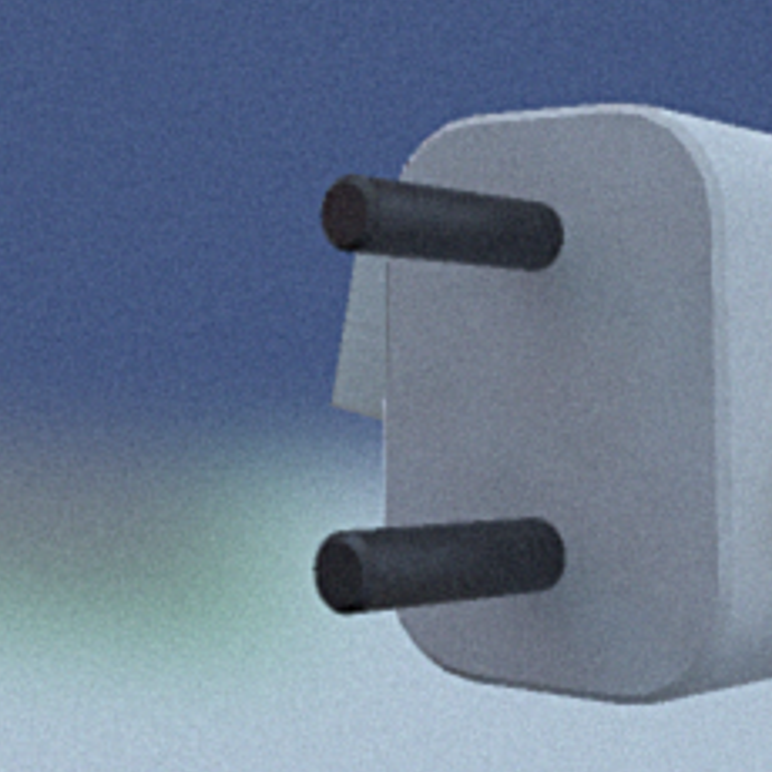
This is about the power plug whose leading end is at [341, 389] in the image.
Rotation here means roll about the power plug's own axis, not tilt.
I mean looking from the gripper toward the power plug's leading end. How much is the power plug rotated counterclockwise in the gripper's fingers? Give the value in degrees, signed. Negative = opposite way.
-11

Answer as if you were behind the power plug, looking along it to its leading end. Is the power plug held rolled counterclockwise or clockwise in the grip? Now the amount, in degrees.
clockwise, 11°

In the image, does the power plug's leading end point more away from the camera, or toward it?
toward
